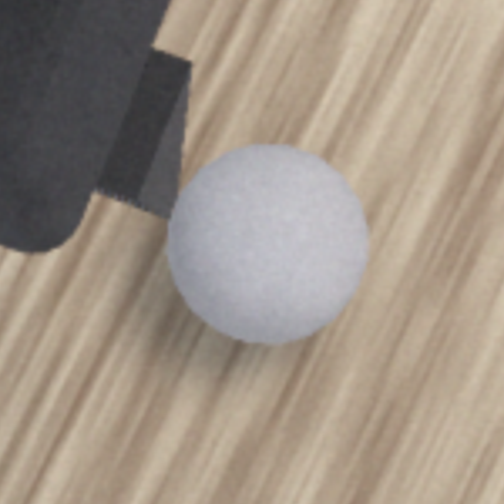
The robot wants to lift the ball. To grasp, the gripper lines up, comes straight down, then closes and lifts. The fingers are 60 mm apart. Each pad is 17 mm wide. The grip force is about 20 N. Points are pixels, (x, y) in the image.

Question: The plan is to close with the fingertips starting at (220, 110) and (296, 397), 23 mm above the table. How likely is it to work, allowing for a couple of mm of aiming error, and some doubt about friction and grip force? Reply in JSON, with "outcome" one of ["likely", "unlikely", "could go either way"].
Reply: {"outcome": "likely"}
